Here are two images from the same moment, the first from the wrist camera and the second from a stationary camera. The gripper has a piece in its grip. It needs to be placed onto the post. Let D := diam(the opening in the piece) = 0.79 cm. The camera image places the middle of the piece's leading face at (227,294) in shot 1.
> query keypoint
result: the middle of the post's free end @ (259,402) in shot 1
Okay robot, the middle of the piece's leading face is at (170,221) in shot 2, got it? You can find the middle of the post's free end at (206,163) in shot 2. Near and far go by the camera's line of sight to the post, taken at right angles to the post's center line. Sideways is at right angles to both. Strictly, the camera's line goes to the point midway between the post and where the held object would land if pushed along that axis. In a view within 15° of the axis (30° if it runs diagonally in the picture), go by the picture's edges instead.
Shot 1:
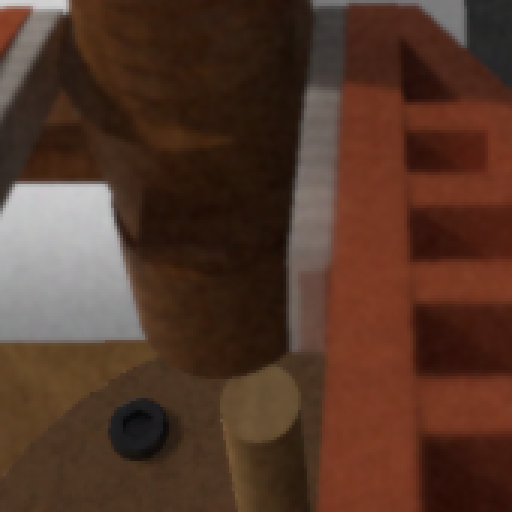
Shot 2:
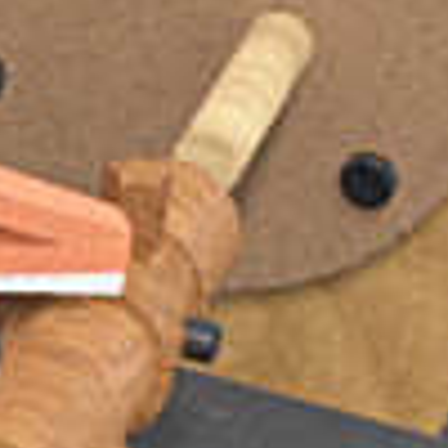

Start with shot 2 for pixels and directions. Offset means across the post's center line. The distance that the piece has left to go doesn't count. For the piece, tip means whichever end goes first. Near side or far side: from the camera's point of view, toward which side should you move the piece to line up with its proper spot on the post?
Far side
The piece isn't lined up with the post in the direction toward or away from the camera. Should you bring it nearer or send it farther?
Farther
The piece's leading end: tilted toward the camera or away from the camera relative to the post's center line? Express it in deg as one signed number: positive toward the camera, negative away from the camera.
0
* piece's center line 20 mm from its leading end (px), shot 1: (206,159)
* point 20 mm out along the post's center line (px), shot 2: (160,239)
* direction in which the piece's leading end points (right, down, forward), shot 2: [0.34, -0.30, 0.89]
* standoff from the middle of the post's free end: 1.88 cm
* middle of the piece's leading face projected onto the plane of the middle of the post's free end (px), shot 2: (213,151)
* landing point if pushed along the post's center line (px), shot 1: (242,396)
